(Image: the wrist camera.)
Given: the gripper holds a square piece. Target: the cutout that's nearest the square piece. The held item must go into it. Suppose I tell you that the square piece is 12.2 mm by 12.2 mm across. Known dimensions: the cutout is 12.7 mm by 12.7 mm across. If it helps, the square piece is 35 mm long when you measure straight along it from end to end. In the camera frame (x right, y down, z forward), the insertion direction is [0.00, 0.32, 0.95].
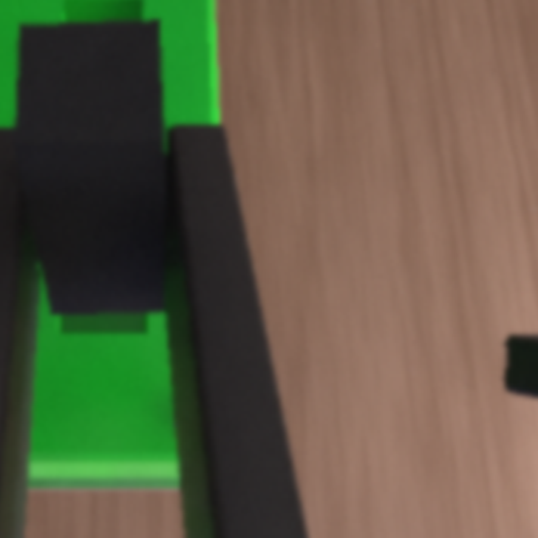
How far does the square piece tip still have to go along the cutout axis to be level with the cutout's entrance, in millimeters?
Can't tell exactly when looking along the axis: roughly 31 to 49 mm. A side view would help.
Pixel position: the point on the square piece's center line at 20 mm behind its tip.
(97, 171)
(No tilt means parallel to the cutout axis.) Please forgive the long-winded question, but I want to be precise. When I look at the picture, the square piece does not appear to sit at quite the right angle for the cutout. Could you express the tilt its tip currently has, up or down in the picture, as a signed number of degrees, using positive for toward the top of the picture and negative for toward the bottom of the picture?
-11.5°
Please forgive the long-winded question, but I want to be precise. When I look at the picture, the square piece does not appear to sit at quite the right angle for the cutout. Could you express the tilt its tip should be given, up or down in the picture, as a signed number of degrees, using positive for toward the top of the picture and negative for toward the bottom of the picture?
+11.5°
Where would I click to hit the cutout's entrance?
(103, 289)
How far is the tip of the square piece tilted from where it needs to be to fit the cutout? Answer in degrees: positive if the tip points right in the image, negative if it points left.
+2.4°
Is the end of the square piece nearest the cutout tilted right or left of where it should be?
right
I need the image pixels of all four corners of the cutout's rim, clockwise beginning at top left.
(61, 247), (145, 247), (146, 331), (59, 331)
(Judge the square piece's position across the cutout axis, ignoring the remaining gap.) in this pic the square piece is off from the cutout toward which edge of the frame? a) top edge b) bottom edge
b
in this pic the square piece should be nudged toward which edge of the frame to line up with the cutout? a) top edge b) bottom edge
a
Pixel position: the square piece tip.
(106, 263)
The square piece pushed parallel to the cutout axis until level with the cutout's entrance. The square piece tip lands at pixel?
(106, 334)
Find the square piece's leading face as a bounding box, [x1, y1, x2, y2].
[50, 213, 163, 315]
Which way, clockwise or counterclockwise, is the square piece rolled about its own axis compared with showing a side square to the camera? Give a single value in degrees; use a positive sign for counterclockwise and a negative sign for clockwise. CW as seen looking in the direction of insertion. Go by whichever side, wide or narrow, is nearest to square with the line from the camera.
-4.3
